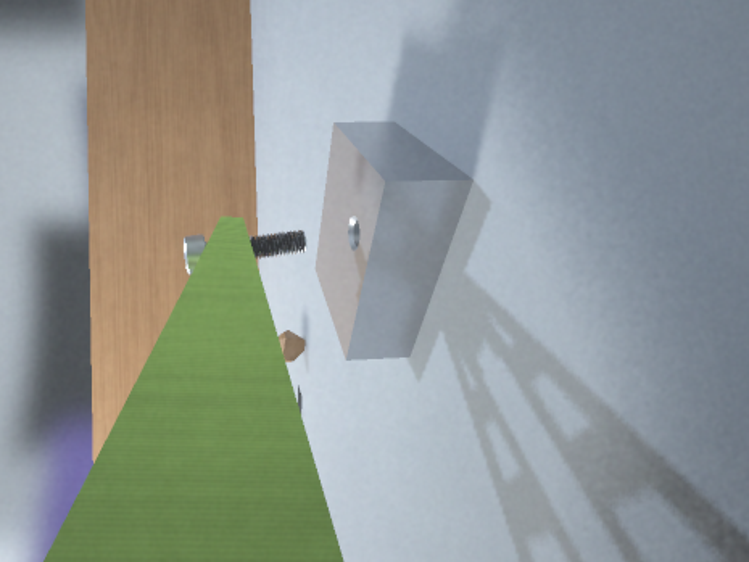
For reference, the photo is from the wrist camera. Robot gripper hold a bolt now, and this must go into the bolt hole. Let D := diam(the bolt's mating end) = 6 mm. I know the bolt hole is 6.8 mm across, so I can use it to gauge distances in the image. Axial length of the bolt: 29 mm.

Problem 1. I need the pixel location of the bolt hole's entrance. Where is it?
[353, 233]
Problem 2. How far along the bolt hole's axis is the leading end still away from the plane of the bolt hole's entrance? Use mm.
12 mm
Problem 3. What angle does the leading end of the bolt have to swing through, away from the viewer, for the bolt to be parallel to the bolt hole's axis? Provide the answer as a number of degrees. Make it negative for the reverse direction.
-2
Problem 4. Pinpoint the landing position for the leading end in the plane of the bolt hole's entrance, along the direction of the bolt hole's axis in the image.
[353, 239]
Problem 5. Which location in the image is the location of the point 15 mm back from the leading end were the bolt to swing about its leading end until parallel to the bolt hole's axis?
[242, 242]
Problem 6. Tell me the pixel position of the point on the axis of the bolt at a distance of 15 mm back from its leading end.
[243, 248]
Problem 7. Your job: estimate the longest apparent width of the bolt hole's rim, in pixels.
27
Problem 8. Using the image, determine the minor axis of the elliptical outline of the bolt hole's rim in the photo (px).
9
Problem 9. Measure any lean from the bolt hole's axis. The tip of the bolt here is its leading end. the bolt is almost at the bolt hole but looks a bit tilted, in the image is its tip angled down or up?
its tip is angled up.
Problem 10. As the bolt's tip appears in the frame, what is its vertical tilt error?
Tip tilted up
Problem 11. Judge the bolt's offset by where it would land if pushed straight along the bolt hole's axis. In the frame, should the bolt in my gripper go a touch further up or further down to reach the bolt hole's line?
up
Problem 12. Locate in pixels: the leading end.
[304, 241]
